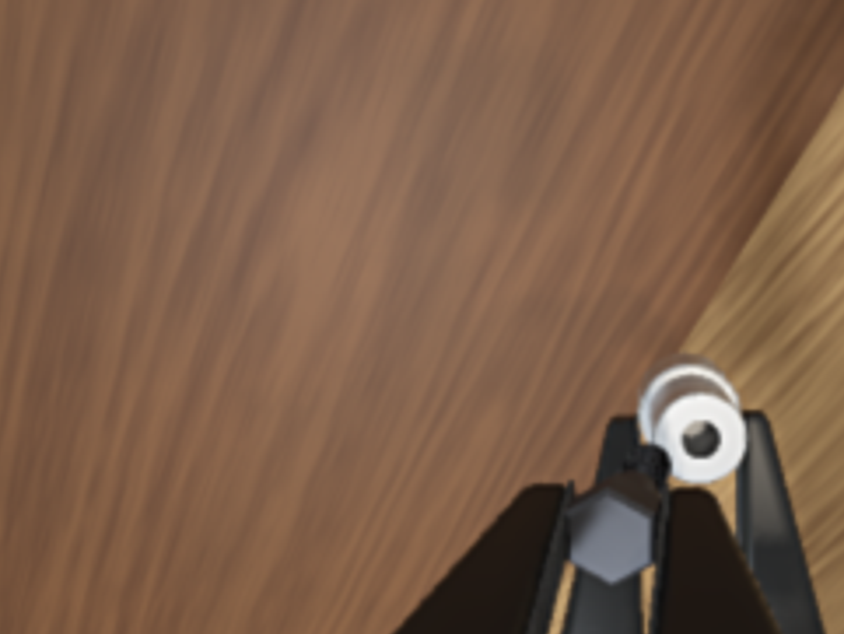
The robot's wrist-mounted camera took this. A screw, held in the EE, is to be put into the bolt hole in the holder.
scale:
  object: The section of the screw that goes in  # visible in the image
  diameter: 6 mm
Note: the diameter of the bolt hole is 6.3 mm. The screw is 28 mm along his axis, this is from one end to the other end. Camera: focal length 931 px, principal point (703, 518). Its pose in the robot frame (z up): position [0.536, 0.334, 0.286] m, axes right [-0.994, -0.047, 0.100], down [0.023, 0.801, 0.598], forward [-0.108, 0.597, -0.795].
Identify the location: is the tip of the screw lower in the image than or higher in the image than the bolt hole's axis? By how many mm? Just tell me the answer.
Higher, 2.8 mm
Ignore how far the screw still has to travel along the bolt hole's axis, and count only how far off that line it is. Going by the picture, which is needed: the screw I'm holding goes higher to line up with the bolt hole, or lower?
lower
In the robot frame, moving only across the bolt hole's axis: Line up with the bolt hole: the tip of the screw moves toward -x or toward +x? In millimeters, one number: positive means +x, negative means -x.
-9.0
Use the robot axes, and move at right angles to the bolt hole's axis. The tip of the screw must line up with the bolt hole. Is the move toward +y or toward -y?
+y
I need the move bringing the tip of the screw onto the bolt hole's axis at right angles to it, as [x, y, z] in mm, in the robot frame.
[-9.0, 2.6, 0.8]
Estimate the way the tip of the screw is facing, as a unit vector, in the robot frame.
[-0.20, 0.29, -0.94]
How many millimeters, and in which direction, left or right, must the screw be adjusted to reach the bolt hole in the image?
9.0 mm, right
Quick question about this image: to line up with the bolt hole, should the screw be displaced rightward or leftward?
It should be displaced rightward.
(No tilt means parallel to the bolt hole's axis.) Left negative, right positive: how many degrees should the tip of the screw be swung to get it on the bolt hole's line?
-11.7°
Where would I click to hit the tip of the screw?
(650, 463)
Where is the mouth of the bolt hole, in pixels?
(701, 439)
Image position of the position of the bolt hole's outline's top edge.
(701, 419)
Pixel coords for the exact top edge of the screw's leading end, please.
(649, 442)
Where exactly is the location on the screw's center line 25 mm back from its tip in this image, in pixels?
(614, 531)
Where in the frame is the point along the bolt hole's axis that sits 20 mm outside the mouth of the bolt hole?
(717, 477)
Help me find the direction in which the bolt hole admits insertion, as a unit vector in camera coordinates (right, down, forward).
[-0.11, -0.33, 0.94]
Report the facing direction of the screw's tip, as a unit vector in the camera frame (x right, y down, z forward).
[0.09, -0.33, 0.94]
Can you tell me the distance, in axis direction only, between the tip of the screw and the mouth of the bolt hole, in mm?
22.3 mm
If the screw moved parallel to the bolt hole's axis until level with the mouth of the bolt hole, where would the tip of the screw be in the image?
(642, 423)
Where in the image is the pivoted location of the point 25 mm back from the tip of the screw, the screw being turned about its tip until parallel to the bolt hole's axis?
(663, 530)
